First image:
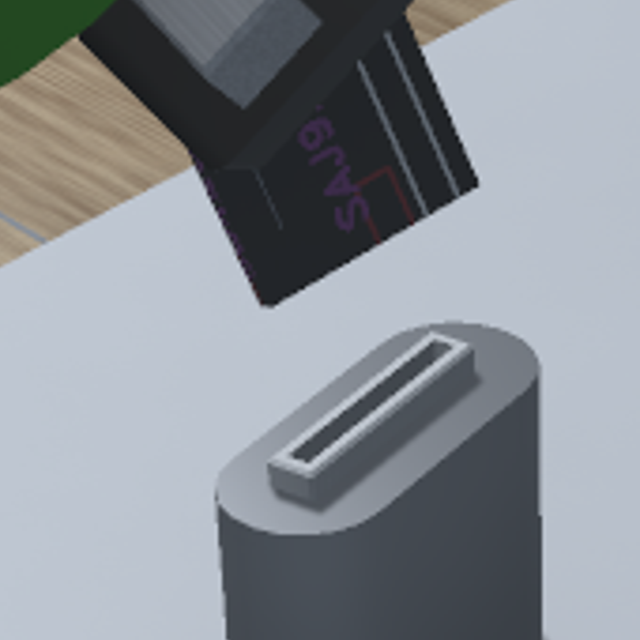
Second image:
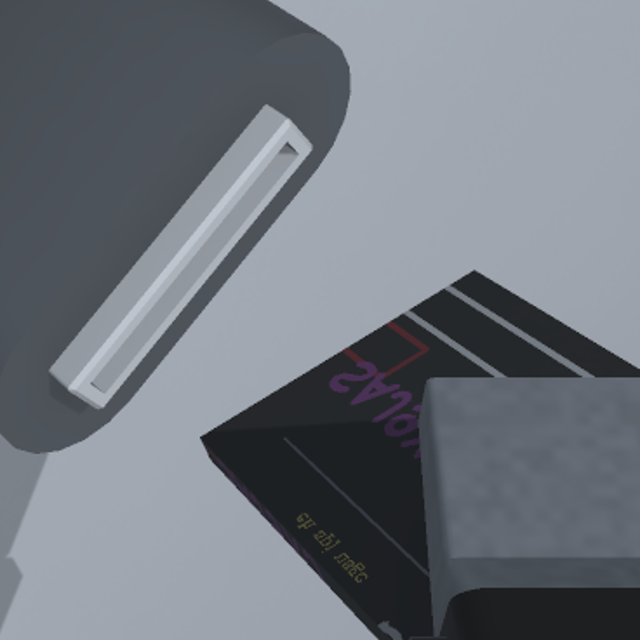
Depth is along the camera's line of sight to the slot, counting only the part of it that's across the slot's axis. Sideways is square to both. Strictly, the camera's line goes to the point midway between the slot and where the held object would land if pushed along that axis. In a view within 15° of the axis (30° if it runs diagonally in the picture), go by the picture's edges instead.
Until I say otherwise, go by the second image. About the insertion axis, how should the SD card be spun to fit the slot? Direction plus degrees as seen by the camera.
CCW 22°
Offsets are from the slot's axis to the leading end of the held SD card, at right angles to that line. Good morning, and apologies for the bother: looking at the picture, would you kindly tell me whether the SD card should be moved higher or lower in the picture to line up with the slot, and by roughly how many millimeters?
Lower, by 1 mm
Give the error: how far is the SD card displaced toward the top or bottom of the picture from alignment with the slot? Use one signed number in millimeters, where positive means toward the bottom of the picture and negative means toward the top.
-1 mm
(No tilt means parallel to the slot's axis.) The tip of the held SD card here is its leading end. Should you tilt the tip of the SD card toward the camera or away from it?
toward
